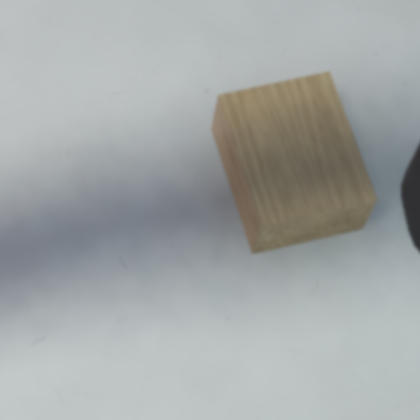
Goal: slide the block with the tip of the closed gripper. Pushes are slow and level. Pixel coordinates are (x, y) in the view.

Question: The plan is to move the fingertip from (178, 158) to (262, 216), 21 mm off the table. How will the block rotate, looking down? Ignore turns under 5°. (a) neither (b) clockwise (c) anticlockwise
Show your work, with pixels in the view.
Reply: In the view, it goes mostly right.
The center of mass is at (291, 162). Projected to the push's height, it's at (292, 157).
The push's line passes below the center of mass.
Pushing right, below the center of mass, turns it counterclockwise.
Answer: c
